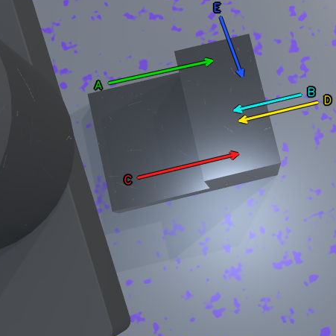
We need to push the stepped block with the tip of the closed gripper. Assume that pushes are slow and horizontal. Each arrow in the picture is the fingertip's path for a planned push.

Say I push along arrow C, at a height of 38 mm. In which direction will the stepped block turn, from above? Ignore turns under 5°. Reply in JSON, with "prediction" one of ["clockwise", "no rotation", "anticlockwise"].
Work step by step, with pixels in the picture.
The push goes from (138, 177) to (237, 153).
In the picture, it goes mostly right.
The center of mass is at (204, 125). Projected to the push's height, it's at (201, 118).
The push's line passes below the center of mass.
Pushing right, below the center of mass, turns it counterclockwise.
Answer: {"prediction": "anticlockwise"}
